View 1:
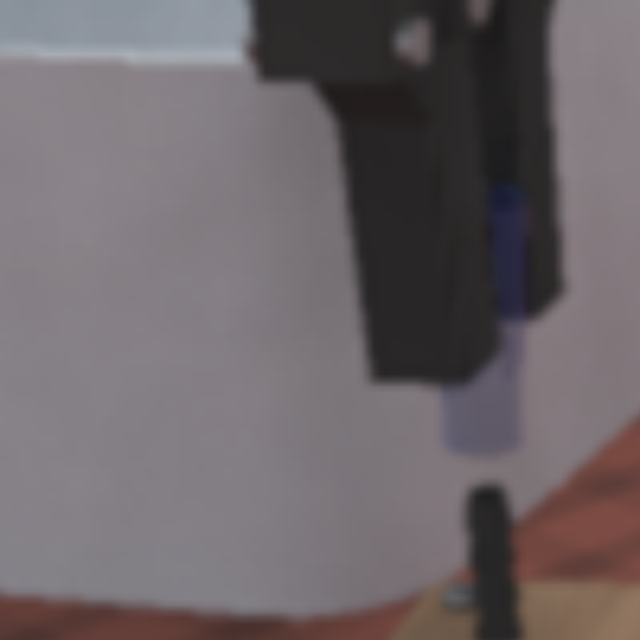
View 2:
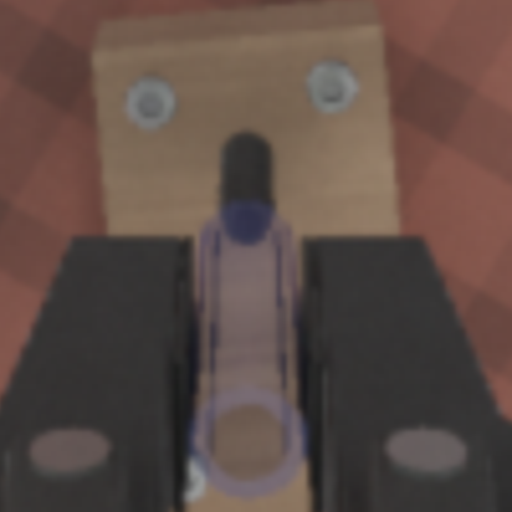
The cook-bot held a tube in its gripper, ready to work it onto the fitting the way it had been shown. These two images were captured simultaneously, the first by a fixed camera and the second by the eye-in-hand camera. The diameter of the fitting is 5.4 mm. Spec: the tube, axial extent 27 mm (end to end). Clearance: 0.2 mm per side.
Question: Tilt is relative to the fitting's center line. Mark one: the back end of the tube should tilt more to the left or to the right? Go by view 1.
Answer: left

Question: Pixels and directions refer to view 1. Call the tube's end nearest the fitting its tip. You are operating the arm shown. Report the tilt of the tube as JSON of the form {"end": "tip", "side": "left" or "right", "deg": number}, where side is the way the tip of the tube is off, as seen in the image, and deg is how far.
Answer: {"end": "tip", "side": "left", "deg": 6.2}

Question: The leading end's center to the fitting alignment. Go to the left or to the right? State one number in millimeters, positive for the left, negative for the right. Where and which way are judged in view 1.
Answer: 0.0
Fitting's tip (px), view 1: [485, 491]
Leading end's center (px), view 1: [481, 442]
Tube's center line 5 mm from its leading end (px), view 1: [482, 397]
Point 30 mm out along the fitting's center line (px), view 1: [460, 219]
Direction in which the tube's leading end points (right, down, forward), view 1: [-0.05, 0.98, 0.21]
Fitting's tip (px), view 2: [246, 222]
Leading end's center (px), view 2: [247, 246]
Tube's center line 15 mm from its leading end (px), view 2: [247, 345]
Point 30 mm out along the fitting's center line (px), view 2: [246, 383]
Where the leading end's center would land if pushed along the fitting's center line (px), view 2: [247, 222]
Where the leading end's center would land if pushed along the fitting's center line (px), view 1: [485, 491]
